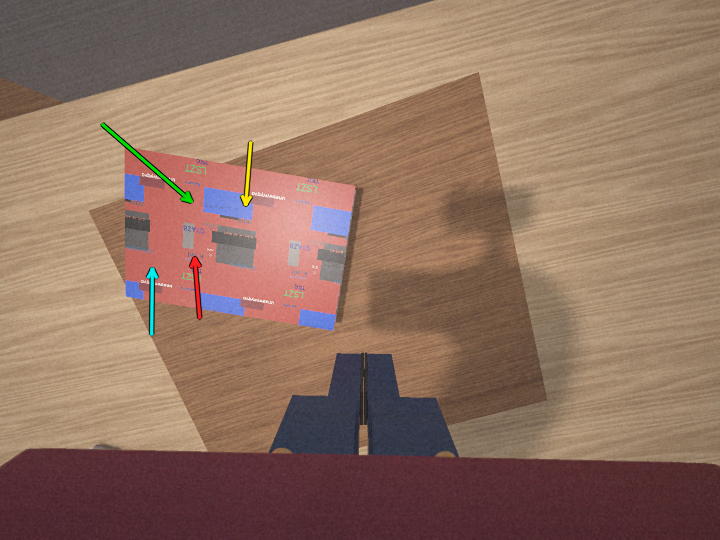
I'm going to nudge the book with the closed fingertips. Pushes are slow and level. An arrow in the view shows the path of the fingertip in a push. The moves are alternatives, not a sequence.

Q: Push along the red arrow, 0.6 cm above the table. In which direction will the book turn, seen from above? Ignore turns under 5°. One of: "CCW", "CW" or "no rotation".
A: CW

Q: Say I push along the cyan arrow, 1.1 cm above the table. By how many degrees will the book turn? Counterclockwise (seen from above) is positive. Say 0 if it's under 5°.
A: -13
